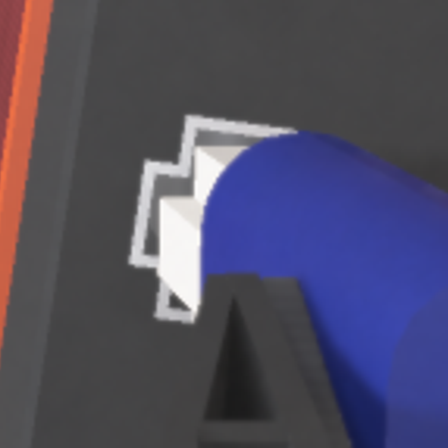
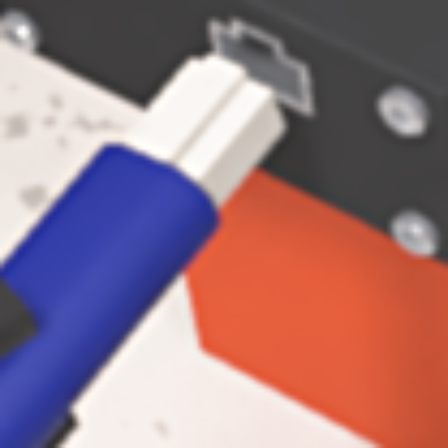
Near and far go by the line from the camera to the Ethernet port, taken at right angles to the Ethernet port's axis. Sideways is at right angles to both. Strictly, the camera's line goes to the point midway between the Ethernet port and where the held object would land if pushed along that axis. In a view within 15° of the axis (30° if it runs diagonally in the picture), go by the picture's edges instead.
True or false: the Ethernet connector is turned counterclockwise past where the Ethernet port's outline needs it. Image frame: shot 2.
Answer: True
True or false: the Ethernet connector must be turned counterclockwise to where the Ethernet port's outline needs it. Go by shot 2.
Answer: False
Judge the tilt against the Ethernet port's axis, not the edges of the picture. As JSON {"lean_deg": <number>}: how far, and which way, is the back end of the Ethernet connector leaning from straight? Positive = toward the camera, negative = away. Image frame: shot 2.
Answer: {"lean_deg": -3}
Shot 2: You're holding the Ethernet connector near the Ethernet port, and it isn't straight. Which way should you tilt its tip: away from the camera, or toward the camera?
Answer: away
